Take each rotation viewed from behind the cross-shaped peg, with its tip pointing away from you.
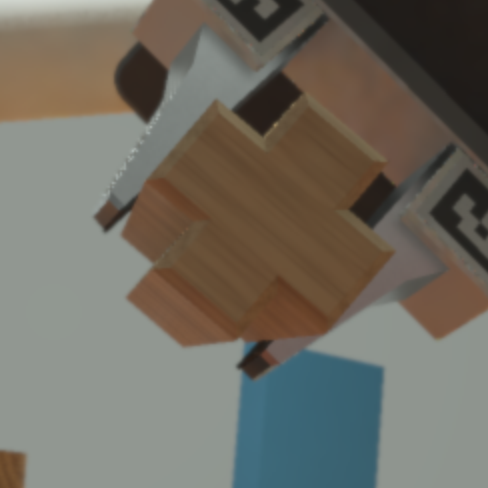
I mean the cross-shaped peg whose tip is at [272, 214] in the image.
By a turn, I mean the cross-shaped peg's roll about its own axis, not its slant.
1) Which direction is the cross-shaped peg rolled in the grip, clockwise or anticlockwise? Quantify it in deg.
5° clockwise

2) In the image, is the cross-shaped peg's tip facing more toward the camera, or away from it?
Toward

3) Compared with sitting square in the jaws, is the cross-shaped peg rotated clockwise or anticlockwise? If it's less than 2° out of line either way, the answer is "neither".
Clockwise
